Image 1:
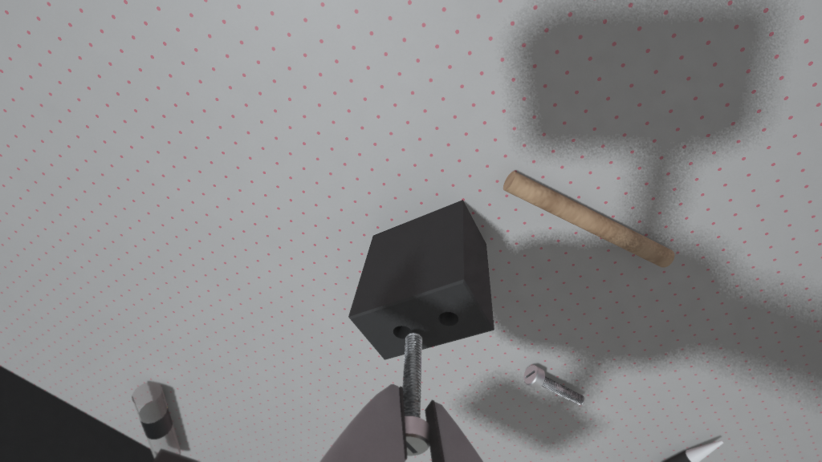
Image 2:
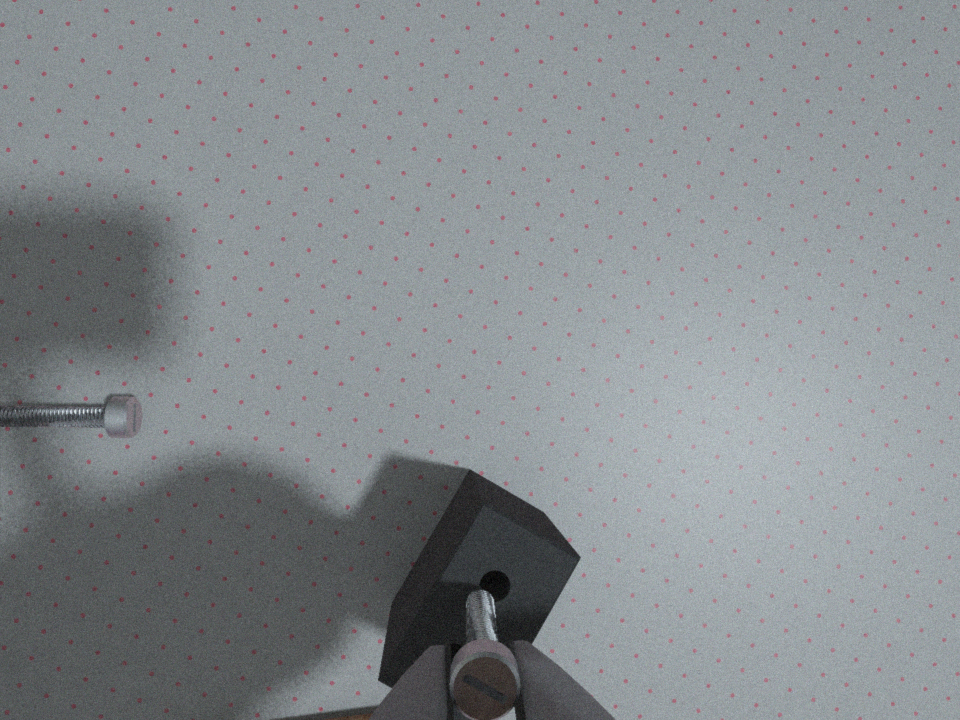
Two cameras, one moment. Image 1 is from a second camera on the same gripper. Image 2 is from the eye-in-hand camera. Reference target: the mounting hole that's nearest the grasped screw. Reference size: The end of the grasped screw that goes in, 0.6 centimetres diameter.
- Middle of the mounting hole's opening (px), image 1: (402, 332)
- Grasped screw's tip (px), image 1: (413, 338)
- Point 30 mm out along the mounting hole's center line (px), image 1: (390, 411)
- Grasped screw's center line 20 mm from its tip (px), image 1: (411, 389)
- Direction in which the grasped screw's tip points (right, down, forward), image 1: [0.03, -0.56, 0.83]
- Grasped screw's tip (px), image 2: (480, 602)
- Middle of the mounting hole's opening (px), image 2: (494, 586)
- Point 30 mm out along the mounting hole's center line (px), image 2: (510, 639)
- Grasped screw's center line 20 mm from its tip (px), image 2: (482, 642)
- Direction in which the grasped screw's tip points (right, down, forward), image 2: [-0.02, -0.01, 1.00]
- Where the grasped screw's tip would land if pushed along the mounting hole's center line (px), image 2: (479, 598)
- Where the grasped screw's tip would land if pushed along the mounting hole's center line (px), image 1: (414, 332)
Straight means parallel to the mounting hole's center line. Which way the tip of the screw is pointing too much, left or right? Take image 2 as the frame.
It points too much to the right.
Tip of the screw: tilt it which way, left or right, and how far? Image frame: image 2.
3.2° to the left
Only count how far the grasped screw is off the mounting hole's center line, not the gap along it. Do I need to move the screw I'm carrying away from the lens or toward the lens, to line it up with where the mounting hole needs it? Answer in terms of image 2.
I need to move it toward the lens.
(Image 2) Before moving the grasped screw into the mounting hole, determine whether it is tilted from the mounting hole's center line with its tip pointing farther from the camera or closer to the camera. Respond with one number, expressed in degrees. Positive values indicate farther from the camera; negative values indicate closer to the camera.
-1.0
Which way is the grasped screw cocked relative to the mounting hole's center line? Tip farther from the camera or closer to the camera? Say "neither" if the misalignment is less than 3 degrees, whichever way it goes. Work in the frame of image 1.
neither
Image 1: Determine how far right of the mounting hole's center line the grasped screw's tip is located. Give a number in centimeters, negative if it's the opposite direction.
0.42
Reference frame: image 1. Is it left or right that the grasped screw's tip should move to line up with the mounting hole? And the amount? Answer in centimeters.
0.42 cm left
